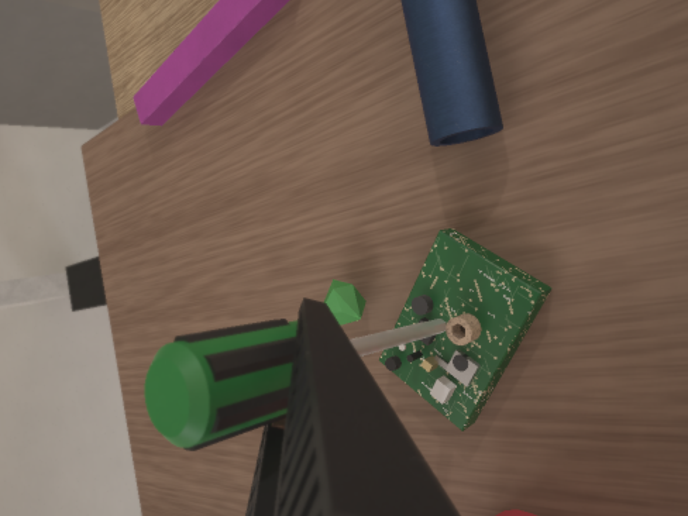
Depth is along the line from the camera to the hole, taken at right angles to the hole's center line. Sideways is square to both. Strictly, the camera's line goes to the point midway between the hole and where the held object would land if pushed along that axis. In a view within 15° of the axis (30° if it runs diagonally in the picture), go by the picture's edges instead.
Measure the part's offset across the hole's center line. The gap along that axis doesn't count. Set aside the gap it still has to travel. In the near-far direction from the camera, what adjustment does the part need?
Move it nearer the camera.
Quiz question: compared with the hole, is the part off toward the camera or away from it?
Away from it
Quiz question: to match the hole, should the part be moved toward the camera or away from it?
Toward it
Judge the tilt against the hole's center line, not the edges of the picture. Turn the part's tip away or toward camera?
toward
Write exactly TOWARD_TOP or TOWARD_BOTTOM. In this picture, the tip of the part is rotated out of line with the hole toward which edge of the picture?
TOWARD_BOTTOM
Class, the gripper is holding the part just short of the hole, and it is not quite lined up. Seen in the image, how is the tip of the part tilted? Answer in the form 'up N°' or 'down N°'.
down 3.7°
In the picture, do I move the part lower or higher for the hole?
Move it lower in the picture.
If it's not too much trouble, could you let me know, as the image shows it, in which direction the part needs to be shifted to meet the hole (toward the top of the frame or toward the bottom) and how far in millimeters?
Toward the bottom of the frame, 4.5 mm
